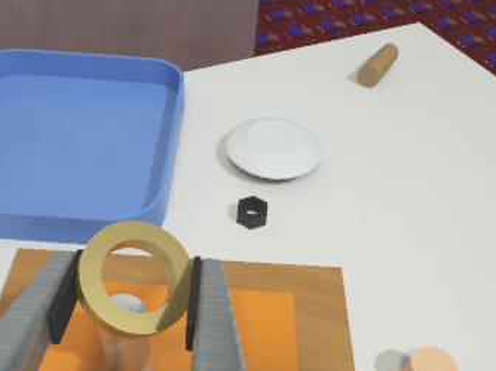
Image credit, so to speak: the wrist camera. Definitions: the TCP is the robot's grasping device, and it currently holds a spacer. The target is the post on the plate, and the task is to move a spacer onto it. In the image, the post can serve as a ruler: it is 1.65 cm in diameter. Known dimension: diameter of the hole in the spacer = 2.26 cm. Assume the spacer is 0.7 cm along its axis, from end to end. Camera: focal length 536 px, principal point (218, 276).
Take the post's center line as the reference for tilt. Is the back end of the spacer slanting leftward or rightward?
It slants rightward.

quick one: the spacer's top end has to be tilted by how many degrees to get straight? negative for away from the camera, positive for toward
-24°

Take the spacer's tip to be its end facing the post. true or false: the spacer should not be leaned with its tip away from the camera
true

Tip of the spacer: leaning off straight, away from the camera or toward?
Away

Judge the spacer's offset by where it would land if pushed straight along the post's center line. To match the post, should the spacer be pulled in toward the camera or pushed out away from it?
Pushed out

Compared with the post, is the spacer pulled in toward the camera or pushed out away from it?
Pulled in

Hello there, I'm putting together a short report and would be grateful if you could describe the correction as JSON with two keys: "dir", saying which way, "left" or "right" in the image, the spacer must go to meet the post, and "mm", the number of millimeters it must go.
{"dir": "left", "mm": 5}

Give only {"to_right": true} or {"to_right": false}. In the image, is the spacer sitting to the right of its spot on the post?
{"to_right": true}

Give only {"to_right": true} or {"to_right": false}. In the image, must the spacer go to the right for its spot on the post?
{"to_right": false}
